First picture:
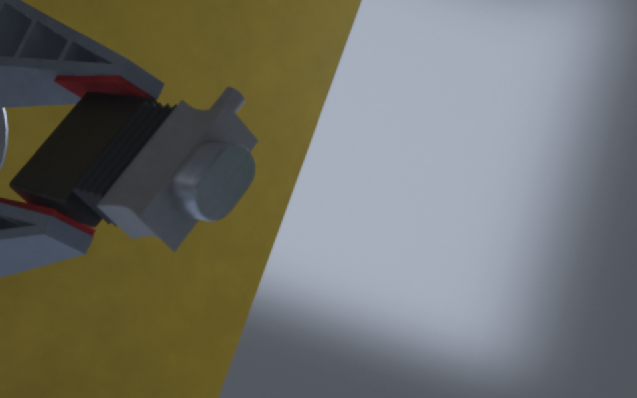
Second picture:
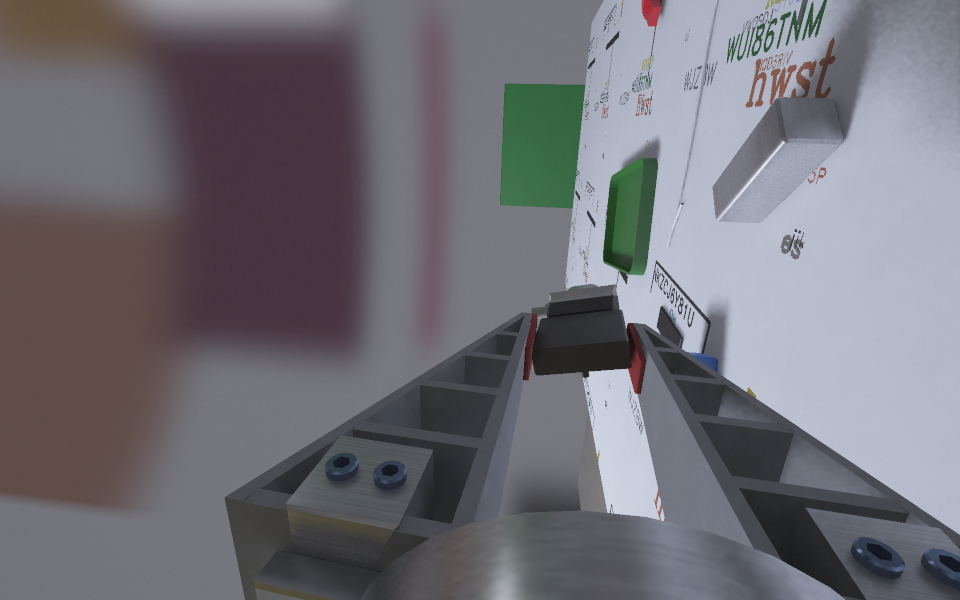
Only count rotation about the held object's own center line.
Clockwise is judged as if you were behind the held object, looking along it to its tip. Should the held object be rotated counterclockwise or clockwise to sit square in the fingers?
clockwise
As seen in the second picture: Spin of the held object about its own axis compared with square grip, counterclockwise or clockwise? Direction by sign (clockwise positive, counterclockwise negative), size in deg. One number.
-14.0
